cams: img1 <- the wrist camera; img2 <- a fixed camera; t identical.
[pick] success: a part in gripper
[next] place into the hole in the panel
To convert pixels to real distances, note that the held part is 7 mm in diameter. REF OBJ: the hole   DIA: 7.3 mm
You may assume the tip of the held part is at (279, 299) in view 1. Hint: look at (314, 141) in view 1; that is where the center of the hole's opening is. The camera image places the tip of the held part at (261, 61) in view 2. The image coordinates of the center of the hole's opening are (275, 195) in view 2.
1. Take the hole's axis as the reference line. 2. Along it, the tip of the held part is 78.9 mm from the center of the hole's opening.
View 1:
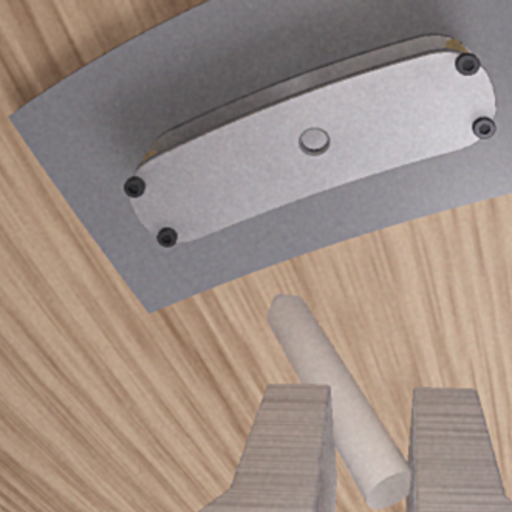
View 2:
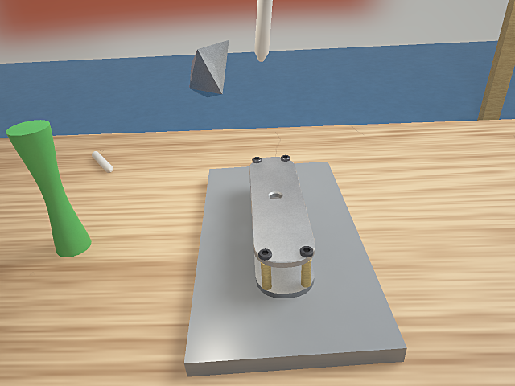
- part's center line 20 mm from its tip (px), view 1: (323, 375)
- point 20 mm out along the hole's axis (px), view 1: (312, 171)
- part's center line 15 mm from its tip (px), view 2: (263, 28)
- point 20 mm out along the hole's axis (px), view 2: (274, 165)
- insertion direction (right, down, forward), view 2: [0.05, 0.85, 0.53]
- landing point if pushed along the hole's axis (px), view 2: (267, 198)
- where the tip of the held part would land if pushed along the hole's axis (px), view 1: (298, 129)
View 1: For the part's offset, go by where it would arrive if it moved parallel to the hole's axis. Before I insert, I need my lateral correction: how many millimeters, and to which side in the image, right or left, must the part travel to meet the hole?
5 mm, right
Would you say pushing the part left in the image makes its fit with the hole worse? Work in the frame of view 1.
Yes
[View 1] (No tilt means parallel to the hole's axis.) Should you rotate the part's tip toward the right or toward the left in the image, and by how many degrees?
Toward the right, 22°
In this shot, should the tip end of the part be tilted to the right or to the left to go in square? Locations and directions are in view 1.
It should be tilted to the right.
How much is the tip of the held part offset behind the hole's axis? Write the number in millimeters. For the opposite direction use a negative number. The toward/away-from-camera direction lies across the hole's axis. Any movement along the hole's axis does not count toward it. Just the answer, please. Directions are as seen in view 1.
-4
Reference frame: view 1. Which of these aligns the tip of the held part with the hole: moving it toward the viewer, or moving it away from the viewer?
away
